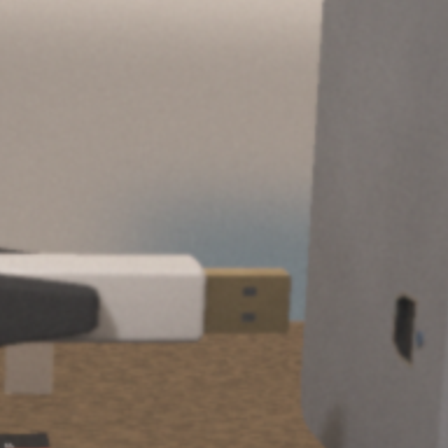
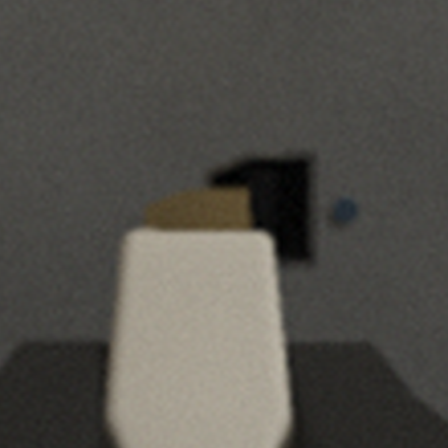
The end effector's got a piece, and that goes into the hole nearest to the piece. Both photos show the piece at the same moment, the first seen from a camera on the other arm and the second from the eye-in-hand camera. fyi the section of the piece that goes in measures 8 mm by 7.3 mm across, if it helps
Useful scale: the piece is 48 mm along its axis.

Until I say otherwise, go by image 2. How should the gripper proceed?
Move the piece 0.0050 m right and 0.0029 m away from the camera. Then guide it straight in.
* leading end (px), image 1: [284, 298]
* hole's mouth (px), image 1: [404, 326]
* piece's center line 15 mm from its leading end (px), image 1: [175, 298]
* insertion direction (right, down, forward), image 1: [0.98, 0.00, 0.21]
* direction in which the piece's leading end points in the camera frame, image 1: [0.98, 0.00, 0.21]
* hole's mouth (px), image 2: [260, 210]
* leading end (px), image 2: [196, 241]
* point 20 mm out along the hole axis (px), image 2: [269, 299]
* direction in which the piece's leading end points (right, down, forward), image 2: [0.03, -0.16, 0.99]
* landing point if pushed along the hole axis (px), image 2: [196, 177]
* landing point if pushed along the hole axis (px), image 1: [393, 298]
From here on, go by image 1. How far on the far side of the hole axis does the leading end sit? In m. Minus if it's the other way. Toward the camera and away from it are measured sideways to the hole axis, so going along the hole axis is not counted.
+0.0043
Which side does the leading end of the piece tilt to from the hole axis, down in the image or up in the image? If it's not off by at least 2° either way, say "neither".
neither
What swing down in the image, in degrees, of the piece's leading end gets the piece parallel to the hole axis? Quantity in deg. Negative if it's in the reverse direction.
0.0
